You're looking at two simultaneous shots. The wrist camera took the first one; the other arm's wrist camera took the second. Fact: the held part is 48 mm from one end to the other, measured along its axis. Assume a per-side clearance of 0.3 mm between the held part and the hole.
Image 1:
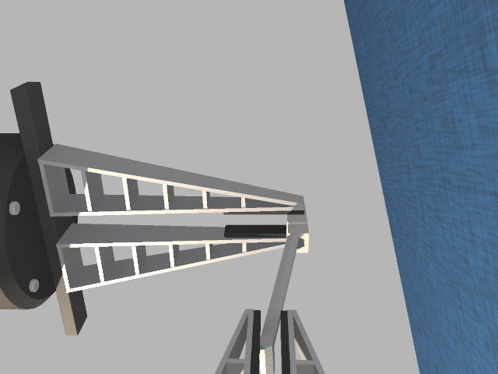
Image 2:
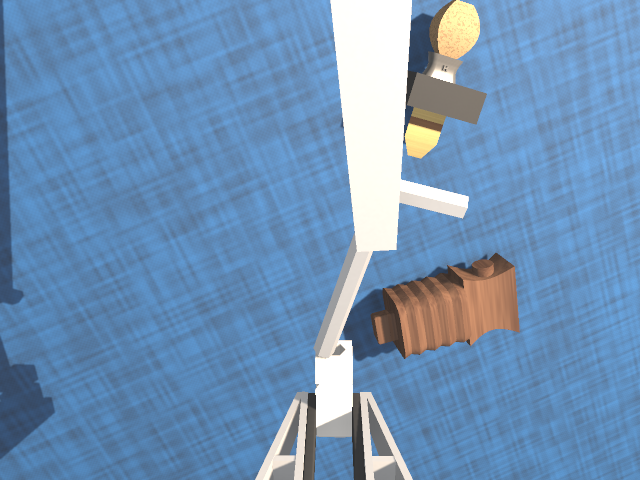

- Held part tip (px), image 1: [293, 238]
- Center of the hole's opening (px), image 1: [298, 243]
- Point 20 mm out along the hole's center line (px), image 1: [301, 274]
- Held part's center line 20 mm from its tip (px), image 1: [282, 280]
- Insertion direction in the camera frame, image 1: [0.04, -0.42, 0.91]
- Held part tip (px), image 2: [323, 351]
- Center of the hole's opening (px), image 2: [334, 349]
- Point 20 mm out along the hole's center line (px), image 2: [334, 272]
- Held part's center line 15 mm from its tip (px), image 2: [340, 304]
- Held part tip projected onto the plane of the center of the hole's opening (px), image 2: [323, 354]
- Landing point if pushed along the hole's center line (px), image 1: [293, 237]

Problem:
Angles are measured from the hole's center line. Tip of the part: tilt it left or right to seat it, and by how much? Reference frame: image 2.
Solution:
Right by 15°

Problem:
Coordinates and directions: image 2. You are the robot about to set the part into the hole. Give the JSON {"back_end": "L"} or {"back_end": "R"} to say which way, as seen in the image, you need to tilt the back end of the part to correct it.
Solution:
{"back_end": "L"}

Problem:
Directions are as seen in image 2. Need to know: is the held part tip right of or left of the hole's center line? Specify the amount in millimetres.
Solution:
2.5 mm left

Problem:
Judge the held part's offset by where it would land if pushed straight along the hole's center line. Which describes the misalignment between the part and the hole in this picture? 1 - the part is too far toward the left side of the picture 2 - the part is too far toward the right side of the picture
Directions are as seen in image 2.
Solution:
1

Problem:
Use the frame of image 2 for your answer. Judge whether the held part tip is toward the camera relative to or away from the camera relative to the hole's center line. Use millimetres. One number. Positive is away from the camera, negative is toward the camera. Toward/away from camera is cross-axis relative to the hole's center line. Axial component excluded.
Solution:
-2.0

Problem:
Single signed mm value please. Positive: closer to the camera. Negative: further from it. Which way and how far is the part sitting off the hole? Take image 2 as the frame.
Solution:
2.0

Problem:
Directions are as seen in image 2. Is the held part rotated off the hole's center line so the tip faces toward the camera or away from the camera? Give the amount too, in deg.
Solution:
13° away

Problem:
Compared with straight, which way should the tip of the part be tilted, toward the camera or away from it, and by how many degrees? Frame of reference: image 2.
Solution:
Toward the camera, 13°

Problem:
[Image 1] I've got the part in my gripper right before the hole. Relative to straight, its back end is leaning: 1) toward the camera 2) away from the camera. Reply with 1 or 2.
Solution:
2
